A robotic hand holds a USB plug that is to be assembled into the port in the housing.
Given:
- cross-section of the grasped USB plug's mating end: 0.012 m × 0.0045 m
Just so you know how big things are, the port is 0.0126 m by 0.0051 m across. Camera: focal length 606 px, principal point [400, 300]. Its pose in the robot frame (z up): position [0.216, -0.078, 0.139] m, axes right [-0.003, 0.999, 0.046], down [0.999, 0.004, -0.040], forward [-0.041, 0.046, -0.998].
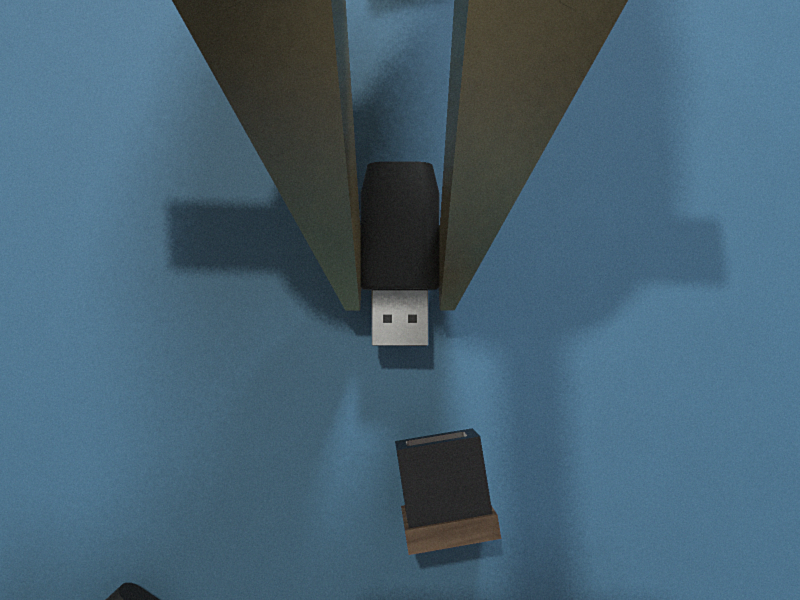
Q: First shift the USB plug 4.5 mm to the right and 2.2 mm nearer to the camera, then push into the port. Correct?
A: Not yet. Tilt the USB plug's tail end 9° to the left, pivoting on its tip. Turn it 3° anticlockwise, as seen from its tail end. Then make that move, and slide it straight in.
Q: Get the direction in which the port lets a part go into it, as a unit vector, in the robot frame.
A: [0.99, 0.16, 0.00]
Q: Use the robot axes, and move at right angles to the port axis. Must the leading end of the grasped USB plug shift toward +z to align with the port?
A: Yes
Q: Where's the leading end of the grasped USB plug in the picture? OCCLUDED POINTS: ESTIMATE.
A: [400, 345]
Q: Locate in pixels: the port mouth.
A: [436, 438]
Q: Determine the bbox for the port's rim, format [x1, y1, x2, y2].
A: [405, 431, 467, 446]
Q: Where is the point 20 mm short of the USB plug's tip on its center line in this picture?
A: [400, 252]
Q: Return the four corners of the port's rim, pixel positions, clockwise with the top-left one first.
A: [405, 441], [463, 431], [467, 436], [407, 446]
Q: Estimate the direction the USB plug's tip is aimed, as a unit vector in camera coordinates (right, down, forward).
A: [0.00, 1.00, -0.03]
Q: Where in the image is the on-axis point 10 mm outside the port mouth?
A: [428, 391]
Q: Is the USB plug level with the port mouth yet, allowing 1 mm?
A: No
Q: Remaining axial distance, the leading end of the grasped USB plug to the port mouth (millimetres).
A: 20.3 mm
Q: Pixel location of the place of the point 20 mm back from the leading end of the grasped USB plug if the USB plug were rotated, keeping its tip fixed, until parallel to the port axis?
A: [385, 253]
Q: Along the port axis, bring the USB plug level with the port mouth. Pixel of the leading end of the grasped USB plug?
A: [414, 439]
